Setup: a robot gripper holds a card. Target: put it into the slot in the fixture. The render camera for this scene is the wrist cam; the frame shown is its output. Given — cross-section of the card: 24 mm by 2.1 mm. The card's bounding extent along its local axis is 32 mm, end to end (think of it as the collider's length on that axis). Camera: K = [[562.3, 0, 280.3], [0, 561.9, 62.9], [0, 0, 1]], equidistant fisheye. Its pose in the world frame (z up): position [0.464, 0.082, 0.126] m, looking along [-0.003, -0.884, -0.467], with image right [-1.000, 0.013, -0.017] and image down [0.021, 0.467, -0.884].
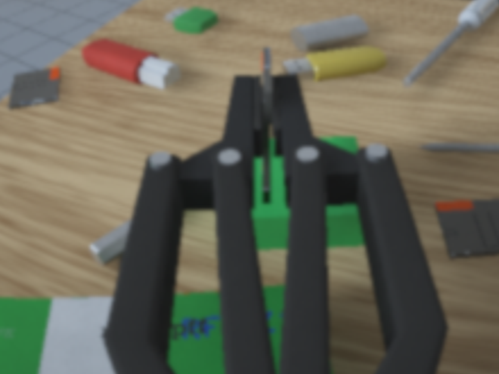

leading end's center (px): [265, 164]
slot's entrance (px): [266, 177]
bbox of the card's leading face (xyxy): [261, 140, 269, 190]
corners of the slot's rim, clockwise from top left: [262, 153], [270, 153], [271, 203], [261, 204]
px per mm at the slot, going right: 3.2
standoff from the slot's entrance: 10.8 mm
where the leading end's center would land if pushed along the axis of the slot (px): [266, 191]

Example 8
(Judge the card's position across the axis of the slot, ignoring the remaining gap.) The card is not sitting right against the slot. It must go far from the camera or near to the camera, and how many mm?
Far from the camera, by 6.9 mm.

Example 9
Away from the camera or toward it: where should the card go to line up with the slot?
Away from it

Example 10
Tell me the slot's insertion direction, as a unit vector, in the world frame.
[0.00, 0.00, -1.00]

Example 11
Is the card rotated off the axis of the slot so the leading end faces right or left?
left

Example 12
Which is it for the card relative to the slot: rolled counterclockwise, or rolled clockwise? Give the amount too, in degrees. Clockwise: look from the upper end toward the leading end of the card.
counterclockwise, 1°

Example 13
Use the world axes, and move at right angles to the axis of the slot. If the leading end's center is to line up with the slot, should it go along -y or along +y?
-y
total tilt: 3°
